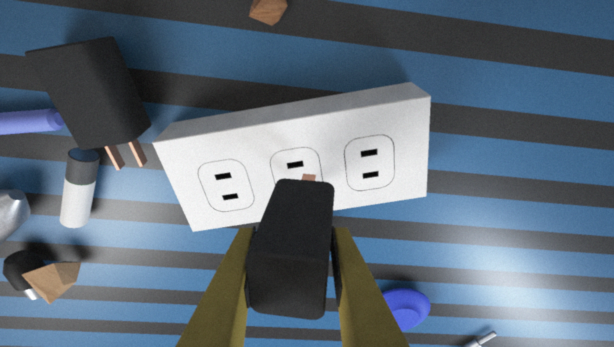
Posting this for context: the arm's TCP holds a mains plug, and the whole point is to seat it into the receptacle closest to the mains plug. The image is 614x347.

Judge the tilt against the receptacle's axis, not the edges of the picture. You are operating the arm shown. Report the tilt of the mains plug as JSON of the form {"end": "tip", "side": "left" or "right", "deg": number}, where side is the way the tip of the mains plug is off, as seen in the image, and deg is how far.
{"end": "tip", "side": "right", "deg": 9}

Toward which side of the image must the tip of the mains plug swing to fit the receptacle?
Left

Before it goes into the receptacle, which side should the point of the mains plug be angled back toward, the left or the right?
It should be angled back toward the left.

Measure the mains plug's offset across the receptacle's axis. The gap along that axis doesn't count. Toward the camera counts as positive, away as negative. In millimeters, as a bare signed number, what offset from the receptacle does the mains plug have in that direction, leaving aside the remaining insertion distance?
-2

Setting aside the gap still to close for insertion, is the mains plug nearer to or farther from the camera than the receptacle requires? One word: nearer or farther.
farther

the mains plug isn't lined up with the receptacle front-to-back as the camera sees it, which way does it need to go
forward, toward the camera

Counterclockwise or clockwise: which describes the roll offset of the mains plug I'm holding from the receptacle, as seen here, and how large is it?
Clockwise, 11°.

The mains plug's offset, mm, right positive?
6 mm

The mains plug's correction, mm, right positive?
-6 mm

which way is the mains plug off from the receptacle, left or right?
right
